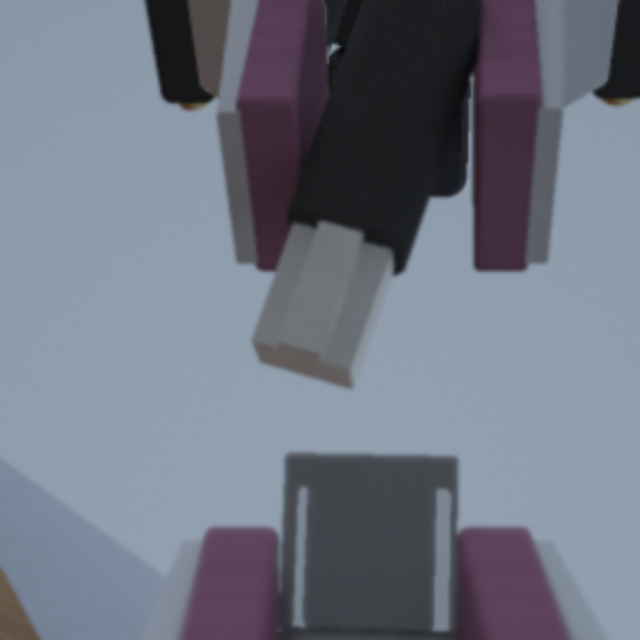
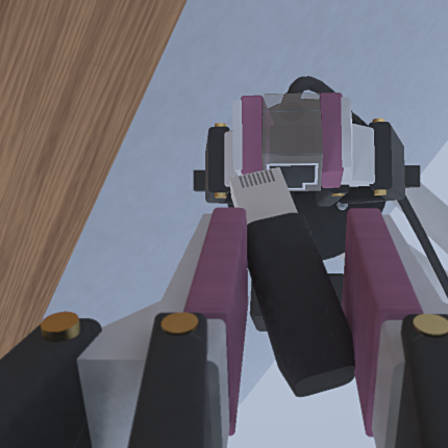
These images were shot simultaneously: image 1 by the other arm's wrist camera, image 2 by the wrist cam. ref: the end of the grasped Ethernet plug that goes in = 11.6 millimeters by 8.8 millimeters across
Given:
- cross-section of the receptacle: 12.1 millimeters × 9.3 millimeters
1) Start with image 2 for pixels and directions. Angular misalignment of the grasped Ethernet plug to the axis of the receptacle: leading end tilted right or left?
Left
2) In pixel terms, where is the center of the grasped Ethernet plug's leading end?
(254, 181)
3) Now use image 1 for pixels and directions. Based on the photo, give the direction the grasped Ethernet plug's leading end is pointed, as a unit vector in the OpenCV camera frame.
[-0.32, 0.93, -0.16]
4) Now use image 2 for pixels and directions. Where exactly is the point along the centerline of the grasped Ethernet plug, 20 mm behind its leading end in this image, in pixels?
(279, 250)
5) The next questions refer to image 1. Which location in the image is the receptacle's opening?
(373, 472)
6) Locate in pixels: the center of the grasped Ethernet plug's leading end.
(302, 367)
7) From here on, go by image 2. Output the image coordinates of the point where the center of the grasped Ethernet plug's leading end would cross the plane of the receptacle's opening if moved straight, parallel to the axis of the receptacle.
(256, 133)
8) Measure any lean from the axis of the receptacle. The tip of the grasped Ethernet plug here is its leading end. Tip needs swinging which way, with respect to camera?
Toward the camera.
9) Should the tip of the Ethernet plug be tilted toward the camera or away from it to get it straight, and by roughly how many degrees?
Toward the camera, 2°
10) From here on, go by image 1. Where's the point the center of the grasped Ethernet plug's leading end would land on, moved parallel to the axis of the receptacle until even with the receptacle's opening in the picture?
(297, 502)
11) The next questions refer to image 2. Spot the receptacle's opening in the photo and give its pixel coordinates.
(292, 174)
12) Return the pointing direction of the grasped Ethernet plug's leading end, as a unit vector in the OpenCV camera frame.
[-0.28, -0.76, 0.58]
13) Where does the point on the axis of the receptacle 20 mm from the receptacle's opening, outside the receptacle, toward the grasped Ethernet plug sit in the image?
(293, 235)
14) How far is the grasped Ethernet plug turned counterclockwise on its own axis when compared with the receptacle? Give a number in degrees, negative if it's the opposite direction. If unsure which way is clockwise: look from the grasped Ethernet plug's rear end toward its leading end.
-2
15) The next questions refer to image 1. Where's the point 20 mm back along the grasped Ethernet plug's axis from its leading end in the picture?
(358, 208)
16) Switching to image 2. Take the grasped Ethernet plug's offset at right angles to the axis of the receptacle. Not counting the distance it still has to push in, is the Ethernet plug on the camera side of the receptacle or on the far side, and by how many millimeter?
On the camera side, 15.2 mm.
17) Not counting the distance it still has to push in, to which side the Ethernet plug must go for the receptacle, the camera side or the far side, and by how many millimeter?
To the far side, 15.2 mm.
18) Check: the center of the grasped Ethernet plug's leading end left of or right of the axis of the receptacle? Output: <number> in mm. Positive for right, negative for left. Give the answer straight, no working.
-9.2
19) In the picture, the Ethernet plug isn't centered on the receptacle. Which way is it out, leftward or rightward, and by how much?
Leftward, 9.2 mm
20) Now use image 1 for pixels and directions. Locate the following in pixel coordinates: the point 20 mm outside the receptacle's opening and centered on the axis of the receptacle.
(378, 276)
